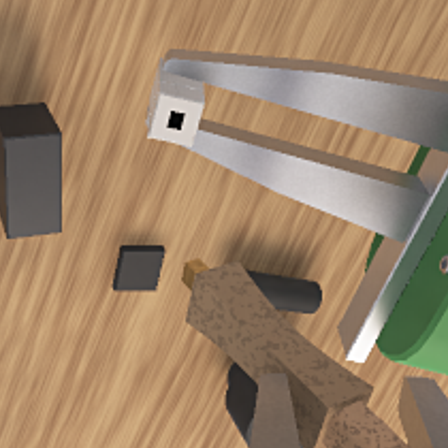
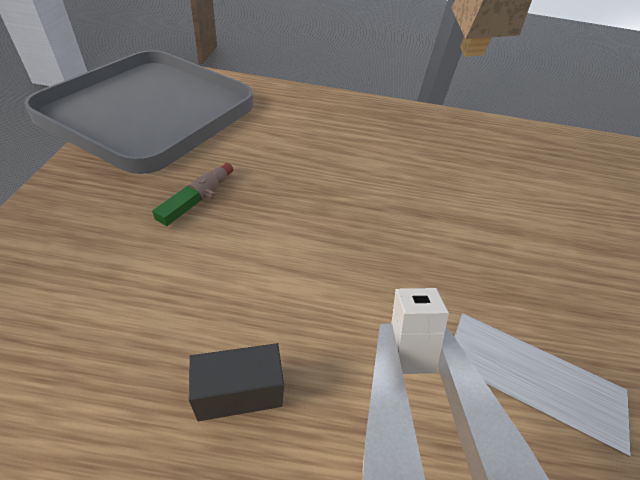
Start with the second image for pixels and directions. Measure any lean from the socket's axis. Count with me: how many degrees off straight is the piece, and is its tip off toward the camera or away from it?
33 degrees, away from the camera.
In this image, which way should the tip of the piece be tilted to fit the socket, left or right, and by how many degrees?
Right, 12 degrees
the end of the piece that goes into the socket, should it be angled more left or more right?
right
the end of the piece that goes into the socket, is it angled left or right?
left
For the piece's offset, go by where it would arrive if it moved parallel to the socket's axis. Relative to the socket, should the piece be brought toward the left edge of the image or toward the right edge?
It should be brought toward the left edge.
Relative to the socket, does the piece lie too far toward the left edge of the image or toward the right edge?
It lies too far toward the right edge.
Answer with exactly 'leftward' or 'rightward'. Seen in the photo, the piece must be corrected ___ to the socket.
leftward
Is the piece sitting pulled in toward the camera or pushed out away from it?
Pulled in toward the camera, 0.8 mm.
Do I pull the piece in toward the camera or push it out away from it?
Push it out away from the camera, 0.8 mm.
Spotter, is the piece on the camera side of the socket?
Yes
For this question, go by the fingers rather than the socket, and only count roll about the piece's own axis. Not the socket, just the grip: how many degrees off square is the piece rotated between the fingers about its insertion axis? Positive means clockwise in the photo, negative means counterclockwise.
9°
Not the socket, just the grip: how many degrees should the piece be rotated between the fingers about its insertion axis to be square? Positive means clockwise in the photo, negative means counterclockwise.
-9°
